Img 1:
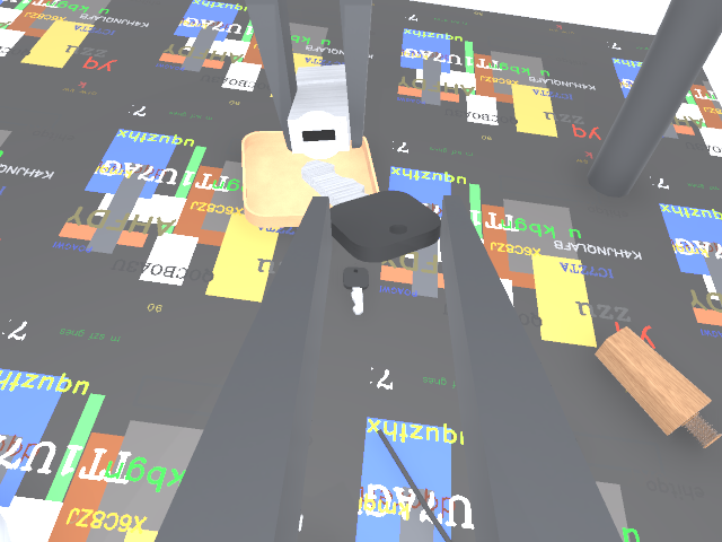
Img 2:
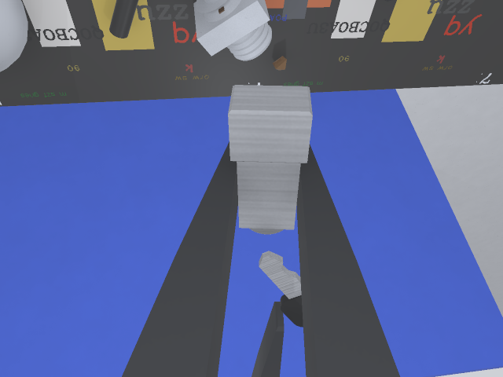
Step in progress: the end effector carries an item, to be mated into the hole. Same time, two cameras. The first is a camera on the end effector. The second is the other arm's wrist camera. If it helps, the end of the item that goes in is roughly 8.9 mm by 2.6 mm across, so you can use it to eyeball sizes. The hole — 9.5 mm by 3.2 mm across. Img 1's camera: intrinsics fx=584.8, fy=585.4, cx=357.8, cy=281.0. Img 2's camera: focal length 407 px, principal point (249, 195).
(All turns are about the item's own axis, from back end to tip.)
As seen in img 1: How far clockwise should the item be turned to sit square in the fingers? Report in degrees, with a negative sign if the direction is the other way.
+1
